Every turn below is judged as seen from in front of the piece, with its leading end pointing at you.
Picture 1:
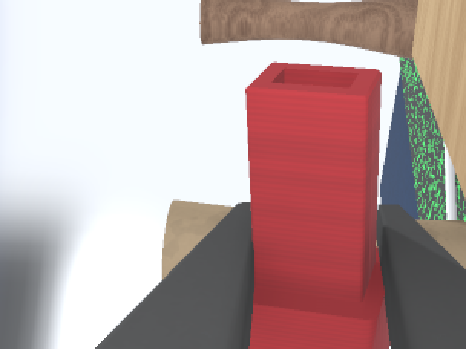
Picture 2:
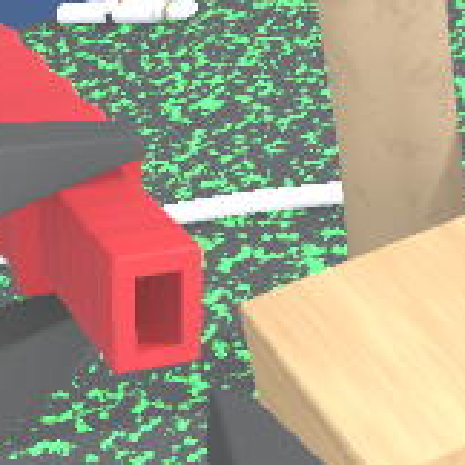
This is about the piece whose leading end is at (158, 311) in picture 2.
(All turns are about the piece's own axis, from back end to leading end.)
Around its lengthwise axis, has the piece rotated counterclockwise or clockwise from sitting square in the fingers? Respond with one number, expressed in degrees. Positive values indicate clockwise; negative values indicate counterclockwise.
14
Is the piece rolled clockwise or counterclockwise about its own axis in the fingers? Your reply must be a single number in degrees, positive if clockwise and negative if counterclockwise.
14
